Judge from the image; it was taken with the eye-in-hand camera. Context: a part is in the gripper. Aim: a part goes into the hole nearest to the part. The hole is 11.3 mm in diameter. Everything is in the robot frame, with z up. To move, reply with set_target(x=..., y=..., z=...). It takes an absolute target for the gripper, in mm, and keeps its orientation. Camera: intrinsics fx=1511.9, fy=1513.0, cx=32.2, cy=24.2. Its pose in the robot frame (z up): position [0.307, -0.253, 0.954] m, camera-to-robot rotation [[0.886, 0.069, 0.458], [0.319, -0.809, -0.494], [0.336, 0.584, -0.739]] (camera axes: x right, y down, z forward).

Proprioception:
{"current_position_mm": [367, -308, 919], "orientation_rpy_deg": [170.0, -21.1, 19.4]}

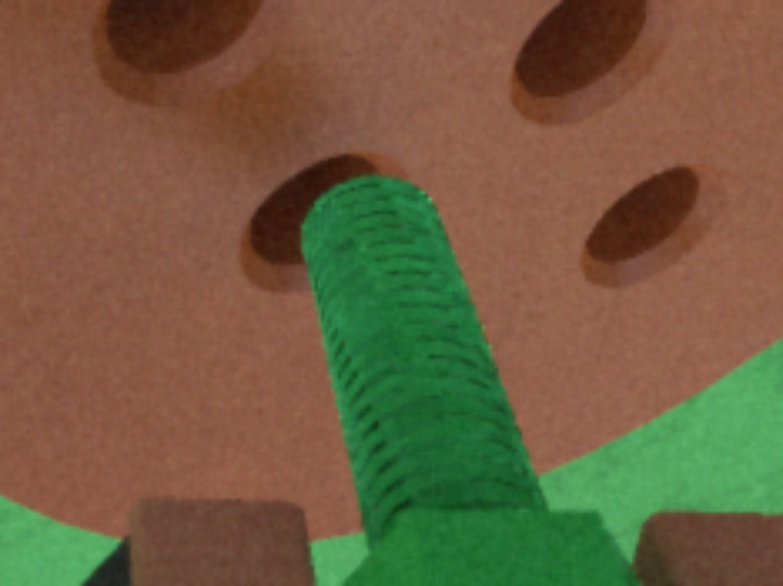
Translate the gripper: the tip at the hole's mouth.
set_target(x=369, y=-313, z=913)
